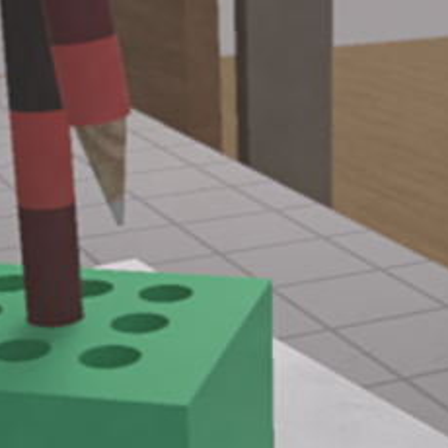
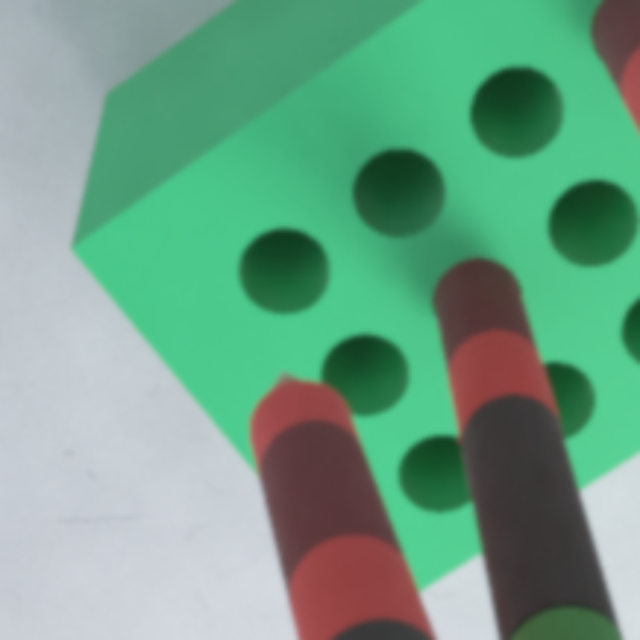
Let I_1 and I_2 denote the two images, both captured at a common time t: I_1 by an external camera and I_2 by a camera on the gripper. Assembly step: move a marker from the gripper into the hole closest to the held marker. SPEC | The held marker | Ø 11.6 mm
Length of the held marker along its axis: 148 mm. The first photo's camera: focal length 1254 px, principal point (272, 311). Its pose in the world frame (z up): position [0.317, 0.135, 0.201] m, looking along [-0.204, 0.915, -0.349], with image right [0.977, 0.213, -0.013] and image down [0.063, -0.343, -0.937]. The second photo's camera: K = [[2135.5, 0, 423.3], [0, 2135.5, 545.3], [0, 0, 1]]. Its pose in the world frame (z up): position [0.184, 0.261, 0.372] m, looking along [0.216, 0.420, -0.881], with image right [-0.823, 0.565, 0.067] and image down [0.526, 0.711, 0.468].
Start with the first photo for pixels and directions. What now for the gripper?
Swing the marker's tail end 8° to the right, pivoting on its leading end. Shift the marker 3.4 mm to the left and 1.9 mm toward the viewer. Then push it straight in.
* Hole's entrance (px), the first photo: (110, 356)
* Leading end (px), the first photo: (120, 225)
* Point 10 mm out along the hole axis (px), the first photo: (106, 306)
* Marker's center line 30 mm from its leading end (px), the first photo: (87, 61)
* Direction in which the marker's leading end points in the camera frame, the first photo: [0.15, 0.92, 0.35]
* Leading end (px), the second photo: (284, 376)
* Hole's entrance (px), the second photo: (284, 271)
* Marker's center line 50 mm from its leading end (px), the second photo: (331, 527)
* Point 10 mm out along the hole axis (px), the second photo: (285, 300)
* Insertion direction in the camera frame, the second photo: [-0.07, -0.47, 0.88]
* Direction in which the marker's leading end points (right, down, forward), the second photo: [-0.15, -0.37, 0.92]
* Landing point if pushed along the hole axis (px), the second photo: (282, 299)
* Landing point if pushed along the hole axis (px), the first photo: (127, 351)
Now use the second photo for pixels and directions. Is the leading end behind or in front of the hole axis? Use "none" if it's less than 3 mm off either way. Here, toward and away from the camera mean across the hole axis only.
Behind
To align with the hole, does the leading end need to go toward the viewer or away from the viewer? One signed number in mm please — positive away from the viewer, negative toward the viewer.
-3.9
